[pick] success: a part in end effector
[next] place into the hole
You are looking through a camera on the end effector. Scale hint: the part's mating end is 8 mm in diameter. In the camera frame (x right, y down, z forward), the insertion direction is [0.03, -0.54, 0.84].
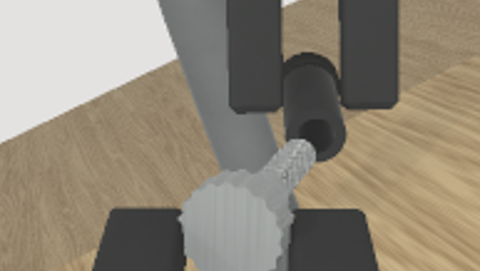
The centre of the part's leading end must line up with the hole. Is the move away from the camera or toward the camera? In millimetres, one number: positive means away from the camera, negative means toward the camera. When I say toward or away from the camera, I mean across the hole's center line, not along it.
+3
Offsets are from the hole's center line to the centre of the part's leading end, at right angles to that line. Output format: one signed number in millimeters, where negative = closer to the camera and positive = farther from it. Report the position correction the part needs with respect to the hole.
3
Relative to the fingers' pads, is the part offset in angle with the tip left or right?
right
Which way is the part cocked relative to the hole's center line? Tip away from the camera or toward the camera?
away
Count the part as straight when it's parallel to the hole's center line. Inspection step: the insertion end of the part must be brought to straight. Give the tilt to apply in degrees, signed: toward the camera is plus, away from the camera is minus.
13°
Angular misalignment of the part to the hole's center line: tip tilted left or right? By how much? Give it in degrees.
right, 17°
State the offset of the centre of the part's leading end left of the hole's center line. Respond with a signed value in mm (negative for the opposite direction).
+4
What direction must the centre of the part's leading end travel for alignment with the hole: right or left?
right
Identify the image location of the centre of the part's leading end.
(299, 154)
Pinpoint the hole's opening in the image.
(315, 136)
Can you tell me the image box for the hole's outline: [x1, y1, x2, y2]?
[296, 118, 335, 153]
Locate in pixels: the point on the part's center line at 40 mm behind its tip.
(240, 222)
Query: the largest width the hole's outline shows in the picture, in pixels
39 px
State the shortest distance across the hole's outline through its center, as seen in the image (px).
34 px
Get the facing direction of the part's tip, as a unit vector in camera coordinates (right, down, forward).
[0.35, -0.37, 0.86]
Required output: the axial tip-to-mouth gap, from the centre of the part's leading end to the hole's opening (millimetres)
13 mm
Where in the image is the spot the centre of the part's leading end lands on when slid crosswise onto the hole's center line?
(320, 163)
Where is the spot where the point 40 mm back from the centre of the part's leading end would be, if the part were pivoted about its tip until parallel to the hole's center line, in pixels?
(312, 260)
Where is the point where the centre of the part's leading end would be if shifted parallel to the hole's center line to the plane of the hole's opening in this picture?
(296, 128)
